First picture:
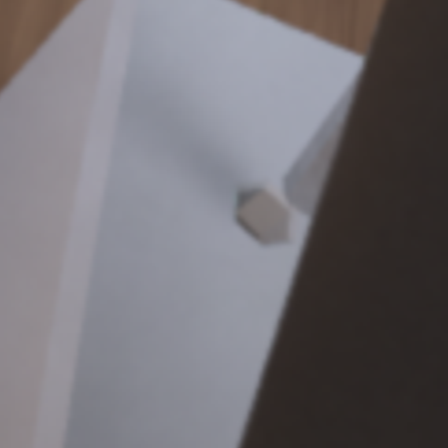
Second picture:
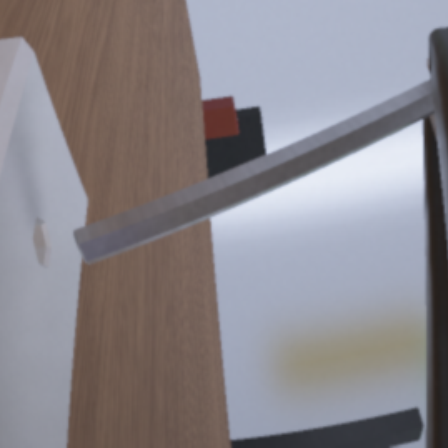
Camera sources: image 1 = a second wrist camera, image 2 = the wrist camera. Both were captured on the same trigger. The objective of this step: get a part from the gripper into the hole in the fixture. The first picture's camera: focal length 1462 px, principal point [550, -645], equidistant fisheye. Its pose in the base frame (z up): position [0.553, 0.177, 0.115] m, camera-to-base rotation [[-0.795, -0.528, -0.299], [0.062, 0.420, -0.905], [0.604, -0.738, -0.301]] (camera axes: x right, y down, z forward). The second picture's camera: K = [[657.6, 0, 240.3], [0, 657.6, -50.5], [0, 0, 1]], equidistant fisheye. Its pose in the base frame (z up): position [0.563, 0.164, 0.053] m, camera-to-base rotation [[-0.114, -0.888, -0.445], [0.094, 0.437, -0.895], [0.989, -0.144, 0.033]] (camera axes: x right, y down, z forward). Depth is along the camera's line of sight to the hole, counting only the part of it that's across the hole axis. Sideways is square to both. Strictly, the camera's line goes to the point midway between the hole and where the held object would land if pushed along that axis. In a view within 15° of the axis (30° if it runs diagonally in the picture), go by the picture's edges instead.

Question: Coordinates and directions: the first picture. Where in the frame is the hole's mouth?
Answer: [265, 213]
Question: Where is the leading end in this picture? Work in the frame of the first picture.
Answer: [304, 199]
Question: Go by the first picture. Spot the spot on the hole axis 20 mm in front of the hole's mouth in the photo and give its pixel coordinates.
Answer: [418, 89]
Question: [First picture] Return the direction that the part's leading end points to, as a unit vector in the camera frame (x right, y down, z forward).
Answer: [-0.53, 0.85, 0.01]
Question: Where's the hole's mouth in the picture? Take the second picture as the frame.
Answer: [42, 243]
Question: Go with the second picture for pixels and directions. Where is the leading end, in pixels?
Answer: [79, 248]
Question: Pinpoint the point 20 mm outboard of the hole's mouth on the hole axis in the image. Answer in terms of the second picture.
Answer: [227, 224]
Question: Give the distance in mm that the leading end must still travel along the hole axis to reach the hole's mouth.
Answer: 4 mm
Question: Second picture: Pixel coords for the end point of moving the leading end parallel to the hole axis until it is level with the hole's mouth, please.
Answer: [45, 250]
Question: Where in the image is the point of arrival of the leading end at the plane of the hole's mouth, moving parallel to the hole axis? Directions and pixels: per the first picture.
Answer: [277, 221]
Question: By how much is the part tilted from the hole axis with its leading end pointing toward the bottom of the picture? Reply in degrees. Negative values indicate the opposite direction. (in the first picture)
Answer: 13
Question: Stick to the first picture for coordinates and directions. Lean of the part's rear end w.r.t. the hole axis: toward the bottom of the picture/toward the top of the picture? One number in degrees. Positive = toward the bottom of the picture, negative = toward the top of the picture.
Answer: -13
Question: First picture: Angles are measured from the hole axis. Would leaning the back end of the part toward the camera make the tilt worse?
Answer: No
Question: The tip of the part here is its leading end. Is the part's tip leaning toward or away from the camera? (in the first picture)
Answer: It's leaning toward the camera.
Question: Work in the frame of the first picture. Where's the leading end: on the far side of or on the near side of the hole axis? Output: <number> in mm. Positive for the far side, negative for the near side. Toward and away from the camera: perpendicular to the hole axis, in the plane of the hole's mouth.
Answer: 0
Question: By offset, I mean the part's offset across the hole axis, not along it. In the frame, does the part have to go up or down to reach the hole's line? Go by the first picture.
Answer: It has to go up in the frame.
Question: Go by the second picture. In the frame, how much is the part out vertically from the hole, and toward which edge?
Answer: 1 mm, toward the bottom edge
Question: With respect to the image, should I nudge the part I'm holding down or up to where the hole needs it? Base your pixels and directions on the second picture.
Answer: up
